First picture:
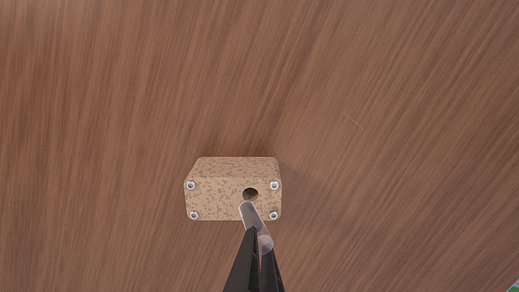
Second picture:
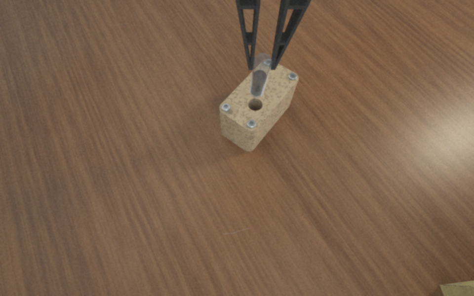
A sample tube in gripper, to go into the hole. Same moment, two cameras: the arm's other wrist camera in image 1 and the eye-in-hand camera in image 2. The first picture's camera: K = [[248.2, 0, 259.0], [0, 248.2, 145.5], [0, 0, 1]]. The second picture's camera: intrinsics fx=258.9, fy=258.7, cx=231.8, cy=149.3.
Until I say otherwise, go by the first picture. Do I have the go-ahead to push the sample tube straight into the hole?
No. Swing the sample tube's tail end 13 deg left and 11 deg farther from the camera, pivoting on its tip. Shift the sample tube 2 mm right and 2 mm closer to the camera. Then slide it straight in.
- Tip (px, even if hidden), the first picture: [246, 207]
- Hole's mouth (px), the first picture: [250, 194]
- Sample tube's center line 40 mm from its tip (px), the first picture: [260, 238]
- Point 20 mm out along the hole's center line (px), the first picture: [249, 211]
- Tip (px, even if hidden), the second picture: [256, 91]
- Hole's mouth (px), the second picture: [255, 104]
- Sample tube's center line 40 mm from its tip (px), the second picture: [261, 66]
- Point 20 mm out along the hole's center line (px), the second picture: [257, 88]
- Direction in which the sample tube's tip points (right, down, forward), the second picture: [0.01, 0.15, 0.99]
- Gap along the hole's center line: 13 mm
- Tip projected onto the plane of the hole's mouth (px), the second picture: [255, 101]
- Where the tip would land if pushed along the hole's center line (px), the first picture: [247, 197]
